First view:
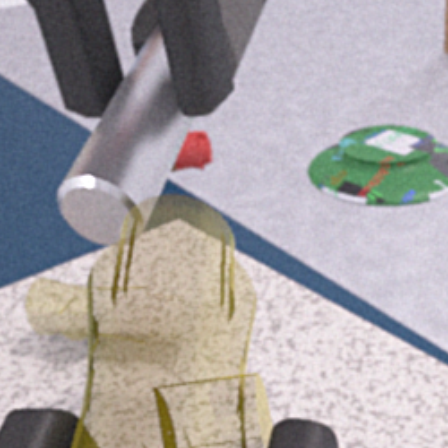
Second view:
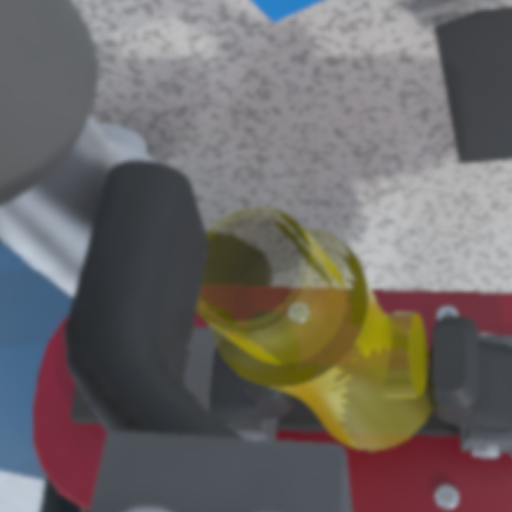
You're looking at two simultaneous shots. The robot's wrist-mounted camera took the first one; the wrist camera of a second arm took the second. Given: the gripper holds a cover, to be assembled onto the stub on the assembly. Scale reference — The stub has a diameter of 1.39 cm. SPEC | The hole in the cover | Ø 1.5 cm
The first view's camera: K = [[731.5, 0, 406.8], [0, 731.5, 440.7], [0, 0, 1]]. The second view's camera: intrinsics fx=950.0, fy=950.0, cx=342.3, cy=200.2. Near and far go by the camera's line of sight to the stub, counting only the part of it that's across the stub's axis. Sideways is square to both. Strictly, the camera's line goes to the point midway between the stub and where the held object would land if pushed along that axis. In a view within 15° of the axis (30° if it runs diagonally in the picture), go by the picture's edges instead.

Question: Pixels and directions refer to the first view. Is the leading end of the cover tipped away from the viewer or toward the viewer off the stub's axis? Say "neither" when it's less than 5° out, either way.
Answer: away
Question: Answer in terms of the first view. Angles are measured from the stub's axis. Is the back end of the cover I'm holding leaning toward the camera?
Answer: Yes.
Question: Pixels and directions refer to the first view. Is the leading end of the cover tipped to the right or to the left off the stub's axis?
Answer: left
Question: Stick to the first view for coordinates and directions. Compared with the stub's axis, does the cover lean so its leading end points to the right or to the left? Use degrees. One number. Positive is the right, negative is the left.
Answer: -9
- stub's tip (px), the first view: [98, 217]
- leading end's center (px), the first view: [178, 242]
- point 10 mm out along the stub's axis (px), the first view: [78, 257]
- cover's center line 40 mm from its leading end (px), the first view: [165, 419]
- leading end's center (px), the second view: [247, 267]
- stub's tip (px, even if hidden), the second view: [142, 282]
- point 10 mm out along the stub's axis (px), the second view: [160, 301]
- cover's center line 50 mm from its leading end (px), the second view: [354, 365]
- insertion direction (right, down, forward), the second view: [-0.06, -0.35, -0.93]
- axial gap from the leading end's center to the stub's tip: 2.2 mm
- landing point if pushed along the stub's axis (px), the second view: [245, 262]
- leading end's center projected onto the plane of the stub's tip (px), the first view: [182, 233]
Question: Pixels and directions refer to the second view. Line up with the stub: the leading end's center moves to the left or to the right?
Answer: left
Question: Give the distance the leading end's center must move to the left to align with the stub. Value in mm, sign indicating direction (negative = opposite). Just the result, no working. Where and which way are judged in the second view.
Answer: 13.4
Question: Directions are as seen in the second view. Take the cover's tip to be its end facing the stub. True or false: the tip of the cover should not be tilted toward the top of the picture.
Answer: True
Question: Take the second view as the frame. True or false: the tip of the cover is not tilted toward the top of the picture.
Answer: False
